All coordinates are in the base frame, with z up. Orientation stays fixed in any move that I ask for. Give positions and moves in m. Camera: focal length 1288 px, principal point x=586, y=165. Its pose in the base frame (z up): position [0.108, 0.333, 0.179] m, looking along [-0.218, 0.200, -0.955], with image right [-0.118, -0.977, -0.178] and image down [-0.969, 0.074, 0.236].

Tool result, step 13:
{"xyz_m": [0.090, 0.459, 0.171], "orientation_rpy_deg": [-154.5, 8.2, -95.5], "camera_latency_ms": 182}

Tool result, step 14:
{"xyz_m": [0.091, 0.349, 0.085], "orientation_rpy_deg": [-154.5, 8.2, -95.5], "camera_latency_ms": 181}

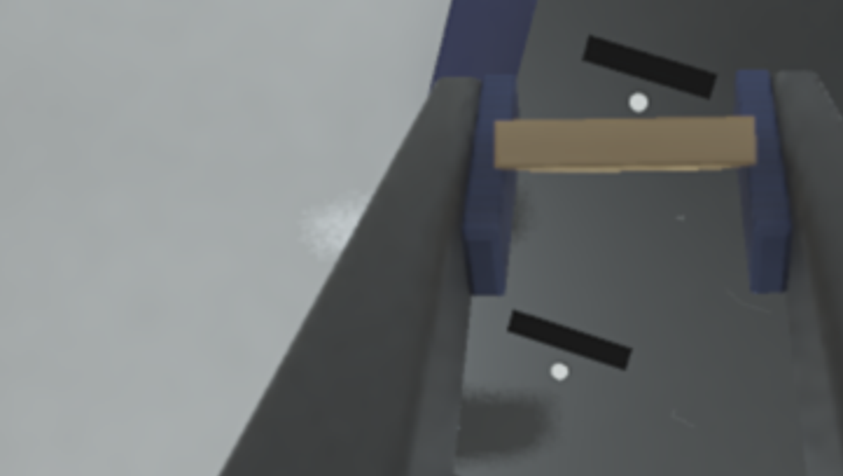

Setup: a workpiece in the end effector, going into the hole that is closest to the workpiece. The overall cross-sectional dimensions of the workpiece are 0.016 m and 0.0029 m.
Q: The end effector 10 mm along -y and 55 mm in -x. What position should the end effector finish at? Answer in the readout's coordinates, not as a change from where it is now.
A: [0.036, 0.339, 0.085]

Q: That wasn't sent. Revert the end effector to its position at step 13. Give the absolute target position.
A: [0.090, 0.459, 0.171]

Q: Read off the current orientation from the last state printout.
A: [-154.5, 8.2, -95.5]
